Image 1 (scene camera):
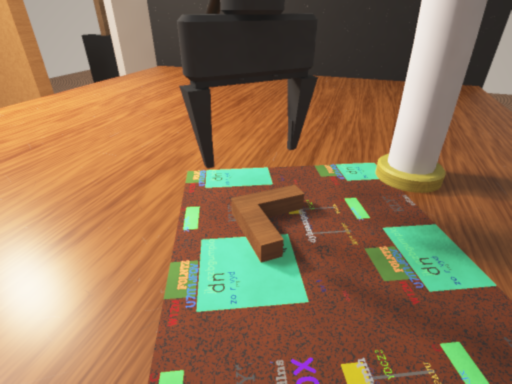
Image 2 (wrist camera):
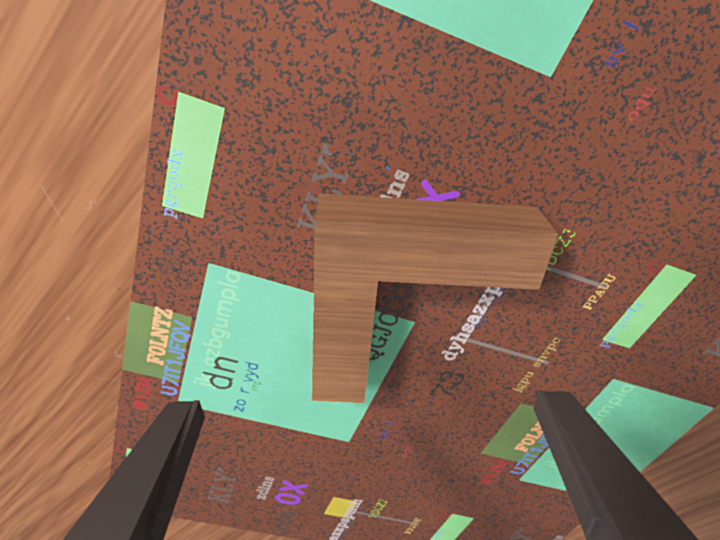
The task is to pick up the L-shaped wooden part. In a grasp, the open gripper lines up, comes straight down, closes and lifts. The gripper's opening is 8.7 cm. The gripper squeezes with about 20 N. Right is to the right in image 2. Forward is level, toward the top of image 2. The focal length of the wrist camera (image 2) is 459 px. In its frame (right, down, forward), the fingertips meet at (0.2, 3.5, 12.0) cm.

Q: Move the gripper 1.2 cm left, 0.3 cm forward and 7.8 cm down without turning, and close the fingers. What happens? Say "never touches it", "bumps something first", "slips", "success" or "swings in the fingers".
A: bumps something first

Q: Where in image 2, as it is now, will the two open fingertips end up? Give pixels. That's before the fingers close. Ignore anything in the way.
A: (225, 246) and (442, 240)

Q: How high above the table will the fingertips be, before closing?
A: 0.2 cm
